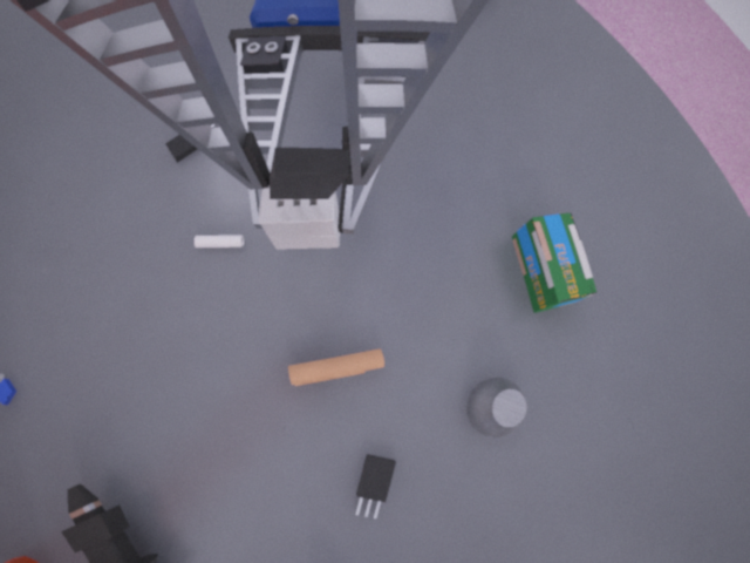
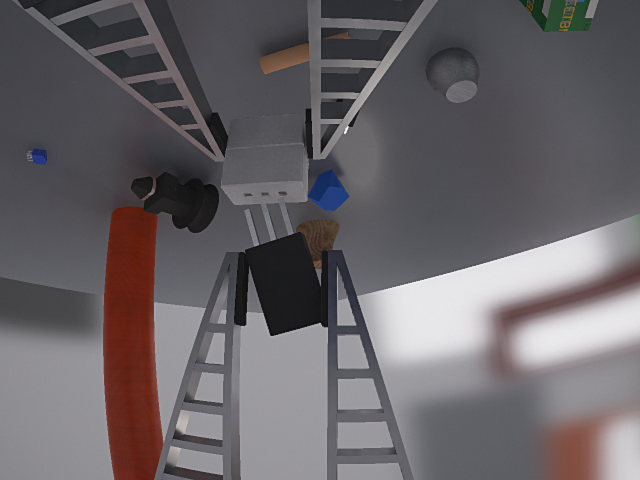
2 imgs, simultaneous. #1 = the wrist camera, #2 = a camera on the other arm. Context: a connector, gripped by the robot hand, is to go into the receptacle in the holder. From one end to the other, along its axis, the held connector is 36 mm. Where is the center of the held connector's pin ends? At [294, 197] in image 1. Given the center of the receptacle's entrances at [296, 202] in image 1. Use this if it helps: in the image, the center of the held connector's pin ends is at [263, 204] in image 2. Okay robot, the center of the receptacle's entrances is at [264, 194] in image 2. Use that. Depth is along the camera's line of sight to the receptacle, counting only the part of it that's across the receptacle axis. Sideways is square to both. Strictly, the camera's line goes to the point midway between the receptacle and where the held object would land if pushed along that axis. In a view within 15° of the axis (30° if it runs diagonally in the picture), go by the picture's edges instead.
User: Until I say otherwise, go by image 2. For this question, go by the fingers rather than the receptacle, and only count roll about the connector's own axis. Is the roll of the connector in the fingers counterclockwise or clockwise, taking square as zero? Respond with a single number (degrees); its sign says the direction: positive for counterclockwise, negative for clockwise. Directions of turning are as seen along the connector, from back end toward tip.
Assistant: 2
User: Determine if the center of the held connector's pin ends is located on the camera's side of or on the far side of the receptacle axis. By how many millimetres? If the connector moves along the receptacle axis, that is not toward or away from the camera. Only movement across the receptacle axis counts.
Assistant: 0.1 mm to the camera's side
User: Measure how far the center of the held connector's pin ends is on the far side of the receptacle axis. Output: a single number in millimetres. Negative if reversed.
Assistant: -0.1
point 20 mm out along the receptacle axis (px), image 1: [284, 169]
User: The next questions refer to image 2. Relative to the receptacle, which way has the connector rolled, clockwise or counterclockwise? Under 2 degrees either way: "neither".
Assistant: counterclockwise
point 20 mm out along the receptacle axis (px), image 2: [260, 262]
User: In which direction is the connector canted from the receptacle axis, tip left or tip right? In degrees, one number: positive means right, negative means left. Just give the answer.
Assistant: -19
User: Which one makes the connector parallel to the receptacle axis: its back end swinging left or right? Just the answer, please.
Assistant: left
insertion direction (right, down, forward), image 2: [0.01, -0.95, 0.32]
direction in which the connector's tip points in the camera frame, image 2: [-0.30, -0.95, 0.11]
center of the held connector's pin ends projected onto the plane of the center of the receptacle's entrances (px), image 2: [264, 194]
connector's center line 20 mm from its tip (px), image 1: [303, 179]
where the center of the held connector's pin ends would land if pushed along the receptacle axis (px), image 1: [296, 202]
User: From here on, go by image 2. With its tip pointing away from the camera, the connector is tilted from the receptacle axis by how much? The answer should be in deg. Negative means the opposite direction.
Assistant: -9
